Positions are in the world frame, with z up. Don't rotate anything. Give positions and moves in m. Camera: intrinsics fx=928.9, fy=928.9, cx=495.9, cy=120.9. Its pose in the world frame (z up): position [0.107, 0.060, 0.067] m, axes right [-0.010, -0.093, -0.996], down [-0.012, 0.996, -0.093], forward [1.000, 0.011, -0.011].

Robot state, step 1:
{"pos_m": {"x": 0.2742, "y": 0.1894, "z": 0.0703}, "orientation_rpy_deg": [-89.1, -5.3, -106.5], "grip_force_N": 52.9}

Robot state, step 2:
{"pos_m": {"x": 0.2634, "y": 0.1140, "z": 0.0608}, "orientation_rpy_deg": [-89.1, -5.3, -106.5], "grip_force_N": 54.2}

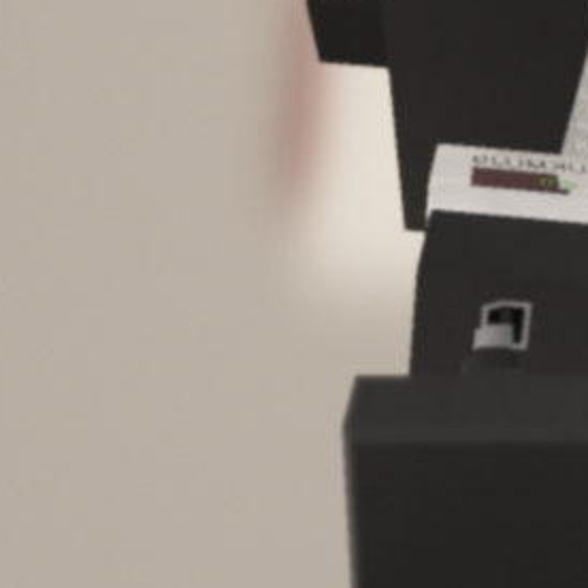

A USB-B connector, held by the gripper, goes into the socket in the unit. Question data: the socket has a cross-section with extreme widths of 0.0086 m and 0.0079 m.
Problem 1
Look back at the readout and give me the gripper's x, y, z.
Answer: {"x": 0.2634, "y": 0.1140, "z": 0.0608}
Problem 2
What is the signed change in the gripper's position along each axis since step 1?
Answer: {"x": -0.0108, "y": -0.0754, "z": -0.0095}
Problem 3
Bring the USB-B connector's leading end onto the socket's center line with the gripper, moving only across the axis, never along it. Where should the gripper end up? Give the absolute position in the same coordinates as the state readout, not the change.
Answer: {"x": 0.2639, "y": 0.1158, "z": 0.0583}
